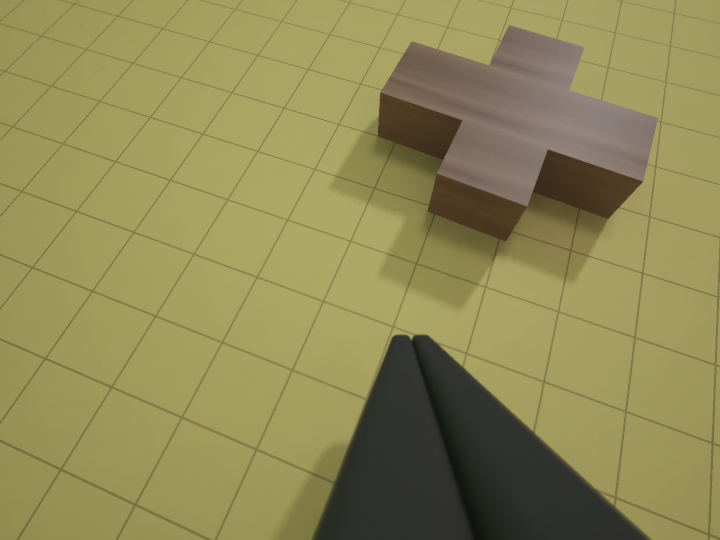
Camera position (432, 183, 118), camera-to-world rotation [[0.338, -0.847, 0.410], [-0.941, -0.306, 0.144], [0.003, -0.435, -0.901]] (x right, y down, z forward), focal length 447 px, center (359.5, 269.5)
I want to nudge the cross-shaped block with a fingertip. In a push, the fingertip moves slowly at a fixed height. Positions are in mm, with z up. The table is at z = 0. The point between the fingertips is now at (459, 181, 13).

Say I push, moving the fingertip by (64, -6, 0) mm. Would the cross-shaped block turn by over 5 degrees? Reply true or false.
false

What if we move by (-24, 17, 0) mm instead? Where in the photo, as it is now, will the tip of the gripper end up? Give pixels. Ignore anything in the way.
(301, 441)
